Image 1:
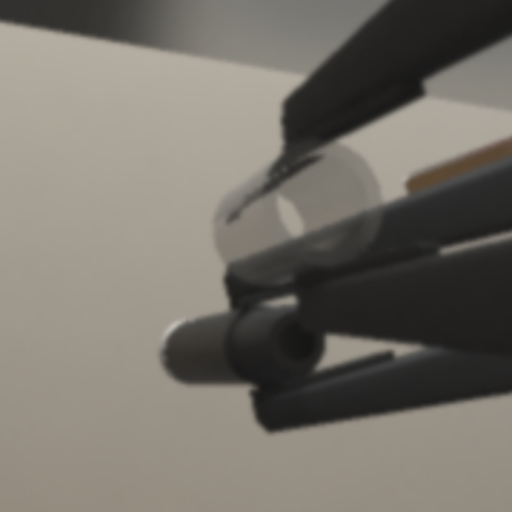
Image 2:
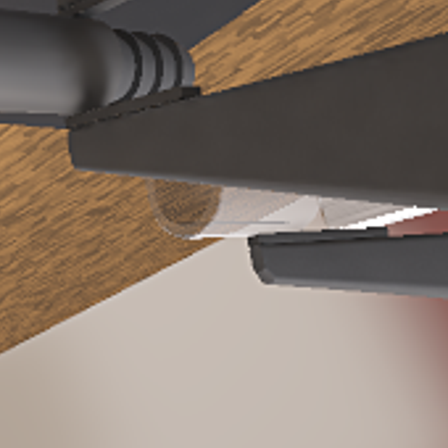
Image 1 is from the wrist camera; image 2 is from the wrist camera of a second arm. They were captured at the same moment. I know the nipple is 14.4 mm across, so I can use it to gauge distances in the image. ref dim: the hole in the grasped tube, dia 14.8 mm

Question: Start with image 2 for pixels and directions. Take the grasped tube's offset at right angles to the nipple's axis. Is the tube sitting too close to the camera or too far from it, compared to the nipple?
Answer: Too close
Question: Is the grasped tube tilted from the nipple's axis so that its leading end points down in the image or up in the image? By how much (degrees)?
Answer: 1 degree up
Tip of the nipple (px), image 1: [297, 341]
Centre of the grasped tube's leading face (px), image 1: [264, 232]
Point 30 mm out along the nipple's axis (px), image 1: [364, 334]
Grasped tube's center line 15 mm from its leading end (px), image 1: [293, 217]
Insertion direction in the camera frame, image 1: [-0.26, 0.06, 0.96]
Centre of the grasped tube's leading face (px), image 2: [182, 185]
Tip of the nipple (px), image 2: [172, 74]
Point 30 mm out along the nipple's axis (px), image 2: [276, 82]
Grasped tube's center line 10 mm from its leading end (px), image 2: [219, 186]
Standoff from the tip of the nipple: 2.8 mm
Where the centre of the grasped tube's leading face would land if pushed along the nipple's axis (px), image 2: [171, 185]
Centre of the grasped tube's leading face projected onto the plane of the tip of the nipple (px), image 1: [260, 234]
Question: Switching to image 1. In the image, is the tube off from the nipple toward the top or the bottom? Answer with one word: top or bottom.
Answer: top
